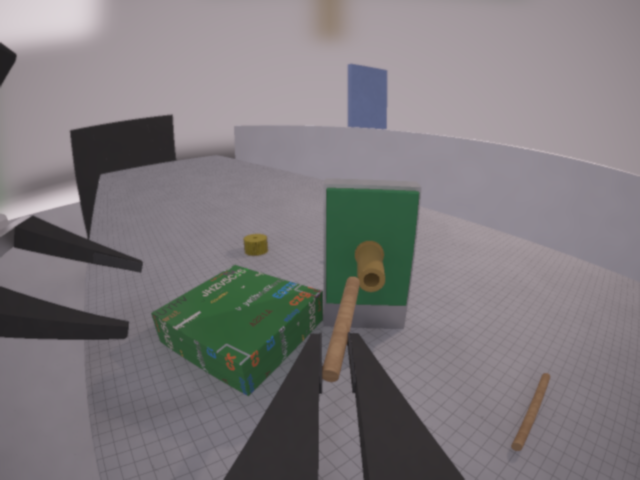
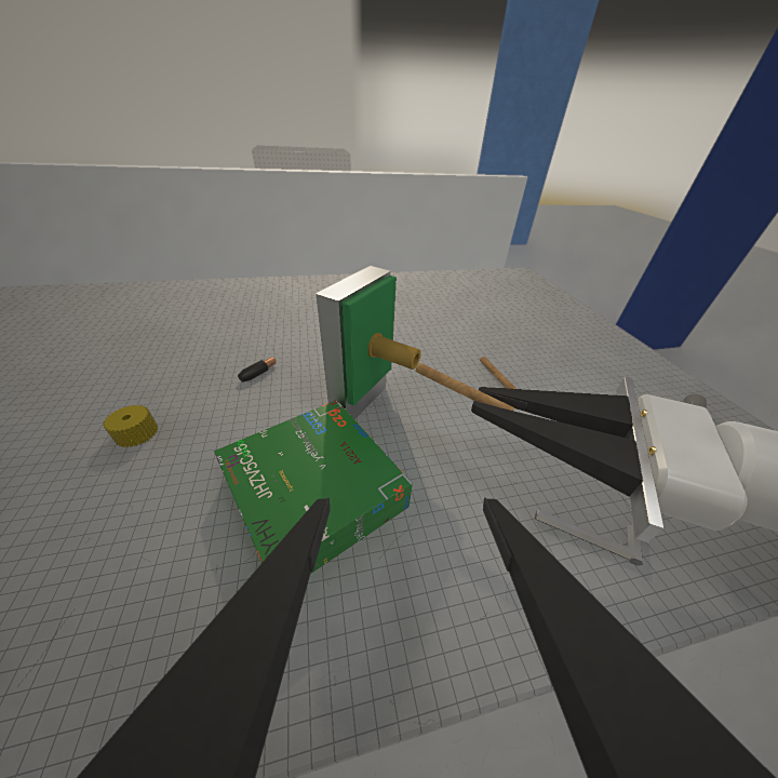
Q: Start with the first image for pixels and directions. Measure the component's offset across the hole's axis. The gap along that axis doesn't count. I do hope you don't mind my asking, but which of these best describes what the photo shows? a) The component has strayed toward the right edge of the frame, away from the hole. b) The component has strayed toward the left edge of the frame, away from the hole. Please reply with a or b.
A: b

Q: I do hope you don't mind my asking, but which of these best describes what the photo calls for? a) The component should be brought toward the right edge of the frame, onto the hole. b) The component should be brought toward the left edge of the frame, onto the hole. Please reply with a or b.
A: a

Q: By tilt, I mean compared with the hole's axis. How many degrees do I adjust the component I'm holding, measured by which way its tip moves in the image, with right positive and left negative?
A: -6°

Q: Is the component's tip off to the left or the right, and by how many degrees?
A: The right, 6°

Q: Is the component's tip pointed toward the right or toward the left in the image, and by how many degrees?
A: Toward the right, 6°

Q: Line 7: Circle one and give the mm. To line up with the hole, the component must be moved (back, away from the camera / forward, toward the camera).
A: Back, away from the camera, 3.2 mm

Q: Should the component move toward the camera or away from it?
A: away

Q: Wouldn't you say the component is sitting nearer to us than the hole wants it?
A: Yes

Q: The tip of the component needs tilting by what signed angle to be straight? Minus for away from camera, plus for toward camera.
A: -2°
